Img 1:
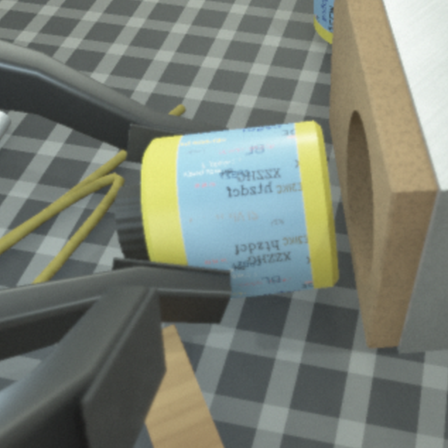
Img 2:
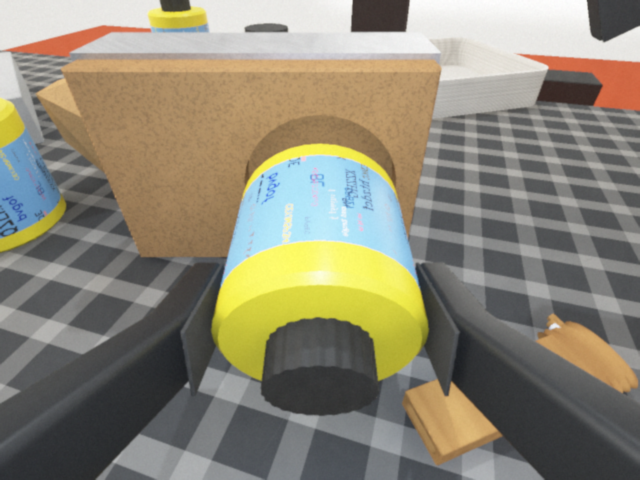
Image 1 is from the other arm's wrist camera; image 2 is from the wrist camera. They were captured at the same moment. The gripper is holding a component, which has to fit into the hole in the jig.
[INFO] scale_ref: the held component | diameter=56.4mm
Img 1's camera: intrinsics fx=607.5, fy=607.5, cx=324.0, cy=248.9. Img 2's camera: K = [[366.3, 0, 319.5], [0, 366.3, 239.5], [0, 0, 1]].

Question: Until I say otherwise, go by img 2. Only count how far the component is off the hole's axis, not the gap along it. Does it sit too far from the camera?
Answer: Yes.

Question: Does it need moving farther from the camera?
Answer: No.

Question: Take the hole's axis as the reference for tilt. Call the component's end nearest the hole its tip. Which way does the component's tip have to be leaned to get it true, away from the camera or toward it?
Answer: Away

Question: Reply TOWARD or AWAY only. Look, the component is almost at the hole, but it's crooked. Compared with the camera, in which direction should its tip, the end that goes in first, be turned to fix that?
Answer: AWAY

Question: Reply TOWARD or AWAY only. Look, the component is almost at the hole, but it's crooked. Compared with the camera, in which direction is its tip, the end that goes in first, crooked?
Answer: TOWARD
